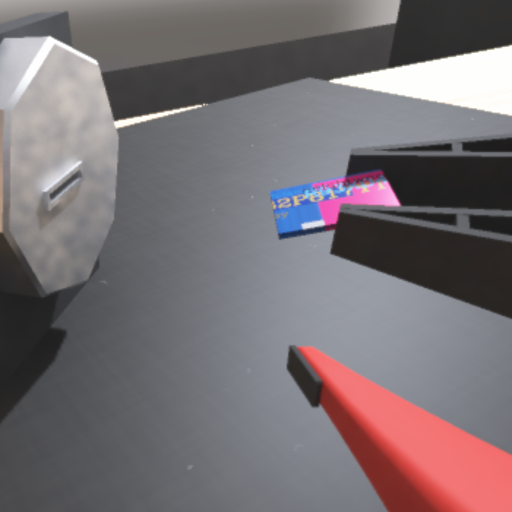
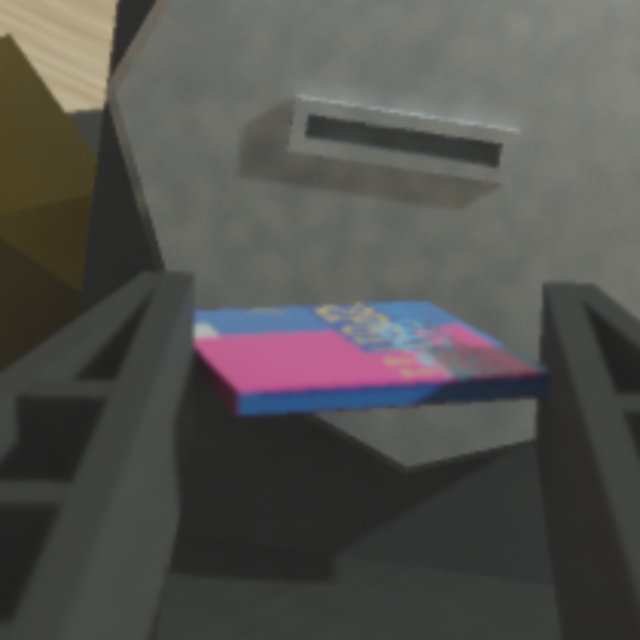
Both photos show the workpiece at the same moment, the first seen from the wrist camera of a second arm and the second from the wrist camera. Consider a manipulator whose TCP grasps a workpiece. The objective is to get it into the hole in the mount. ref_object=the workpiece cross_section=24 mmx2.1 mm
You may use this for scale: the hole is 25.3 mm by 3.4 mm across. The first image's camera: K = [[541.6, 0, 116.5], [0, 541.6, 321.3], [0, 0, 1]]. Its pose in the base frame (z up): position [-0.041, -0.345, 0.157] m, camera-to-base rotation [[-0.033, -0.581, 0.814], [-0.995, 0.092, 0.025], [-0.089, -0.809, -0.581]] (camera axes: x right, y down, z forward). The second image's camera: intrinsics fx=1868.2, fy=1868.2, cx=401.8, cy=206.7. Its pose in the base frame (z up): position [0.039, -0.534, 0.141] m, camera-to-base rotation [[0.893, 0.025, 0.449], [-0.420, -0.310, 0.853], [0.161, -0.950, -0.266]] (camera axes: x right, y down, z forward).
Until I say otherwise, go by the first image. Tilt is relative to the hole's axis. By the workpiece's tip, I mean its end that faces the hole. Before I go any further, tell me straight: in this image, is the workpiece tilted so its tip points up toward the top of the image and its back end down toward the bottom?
No
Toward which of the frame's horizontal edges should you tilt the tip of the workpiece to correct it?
Toward the top edge
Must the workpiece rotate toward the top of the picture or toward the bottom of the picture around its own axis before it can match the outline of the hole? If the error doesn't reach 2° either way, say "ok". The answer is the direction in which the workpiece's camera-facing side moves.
Up
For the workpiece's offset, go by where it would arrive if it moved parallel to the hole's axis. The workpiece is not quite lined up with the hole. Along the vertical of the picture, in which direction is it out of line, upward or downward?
Downward
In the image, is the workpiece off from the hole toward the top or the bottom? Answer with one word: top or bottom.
bottom
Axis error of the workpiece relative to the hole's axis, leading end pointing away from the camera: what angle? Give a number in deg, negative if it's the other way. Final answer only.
-9
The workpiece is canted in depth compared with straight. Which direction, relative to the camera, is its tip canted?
Toward the camera
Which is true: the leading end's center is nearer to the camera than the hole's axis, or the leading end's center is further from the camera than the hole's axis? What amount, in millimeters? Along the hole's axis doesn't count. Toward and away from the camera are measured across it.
Nearer, 10.1 mm
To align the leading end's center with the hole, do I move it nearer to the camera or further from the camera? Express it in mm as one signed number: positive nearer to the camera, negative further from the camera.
-10.1
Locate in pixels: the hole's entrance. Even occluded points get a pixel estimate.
(66, 185)
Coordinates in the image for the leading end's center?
(274, 214)
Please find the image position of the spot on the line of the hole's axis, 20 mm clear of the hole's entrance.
(117, 188)
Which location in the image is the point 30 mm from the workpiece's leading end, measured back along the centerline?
(383, 193)
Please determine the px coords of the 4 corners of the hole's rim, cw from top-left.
(49, 194), (81, 168), (82, 176), (51, 203)
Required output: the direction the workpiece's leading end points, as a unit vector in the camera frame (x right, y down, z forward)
[-0.95, 0.14, 0.27]
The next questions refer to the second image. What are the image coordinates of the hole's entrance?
(403, 141)
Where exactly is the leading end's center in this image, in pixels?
(296, 317)
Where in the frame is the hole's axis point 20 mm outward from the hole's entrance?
(406, 181)
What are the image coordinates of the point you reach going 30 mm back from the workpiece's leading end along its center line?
(390, 388)
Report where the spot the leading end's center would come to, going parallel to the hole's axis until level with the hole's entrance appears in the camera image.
(320, 125)
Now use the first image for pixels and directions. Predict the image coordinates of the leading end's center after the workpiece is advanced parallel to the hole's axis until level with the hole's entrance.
(52, 196)
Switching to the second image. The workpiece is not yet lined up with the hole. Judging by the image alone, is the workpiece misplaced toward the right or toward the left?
Toward the left
